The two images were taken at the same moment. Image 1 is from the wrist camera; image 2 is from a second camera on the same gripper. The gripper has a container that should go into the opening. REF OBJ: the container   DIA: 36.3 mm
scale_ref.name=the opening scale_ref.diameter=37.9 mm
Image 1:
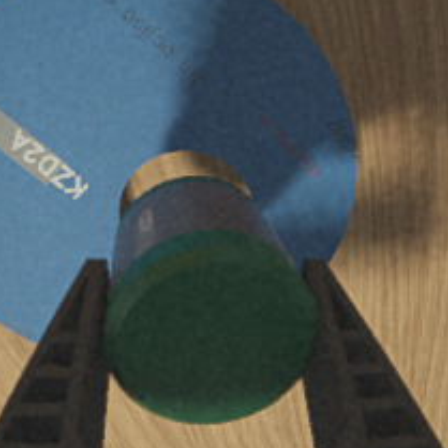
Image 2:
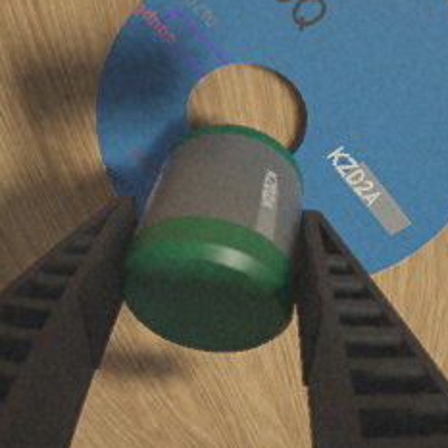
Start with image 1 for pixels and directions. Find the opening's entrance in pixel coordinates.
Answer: [185, 214]
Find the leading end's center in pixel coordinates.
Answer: [192, 247]
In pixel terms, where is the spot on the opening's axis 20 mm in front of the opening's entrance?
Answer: [186, 250]
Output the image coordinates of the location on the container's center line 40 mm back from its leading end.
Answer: [214, 345]
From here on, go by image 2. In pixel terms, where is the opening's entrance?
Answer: [245, 121]
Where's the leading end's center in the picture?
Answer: [233, 178]
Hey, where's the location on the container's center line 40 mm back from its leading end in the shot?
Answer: [203, 303]
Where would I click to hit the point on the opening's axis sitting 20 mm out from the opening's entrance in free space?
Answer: [241, 154]
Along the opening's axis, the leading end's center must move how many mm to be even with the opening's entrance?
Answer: 26 mm
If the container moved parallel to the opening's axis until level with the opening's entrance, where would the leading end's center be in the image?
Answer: [240, 133]
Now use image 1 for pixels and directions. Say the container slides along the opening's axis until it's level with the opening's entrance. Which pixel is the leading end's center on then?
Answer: [190, 201]
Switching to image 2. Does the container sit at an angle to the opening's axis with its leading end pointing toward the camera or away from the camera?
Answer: toward
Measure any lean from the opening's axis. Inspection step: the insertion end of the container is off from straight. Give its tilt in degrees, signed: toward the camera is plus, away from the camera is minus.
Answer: 6°
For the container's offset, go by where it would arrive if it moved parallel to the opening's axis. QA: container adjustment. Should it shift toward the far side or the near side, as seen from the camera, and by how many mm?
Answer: Near side, 4 mm
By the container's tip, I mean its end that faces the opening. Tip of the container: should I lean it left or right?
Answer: Left.
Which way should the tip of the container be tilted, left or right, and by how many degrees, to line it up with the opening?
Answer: Left, 4 degrees
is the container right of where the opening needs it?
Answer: no
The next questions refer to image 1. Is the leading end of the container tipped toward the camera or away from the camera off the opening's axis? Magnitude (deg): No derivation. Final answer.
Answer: away, 6 deg
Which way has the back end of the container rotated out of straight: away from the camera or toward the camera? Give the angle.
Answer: Toward the camera, 6°
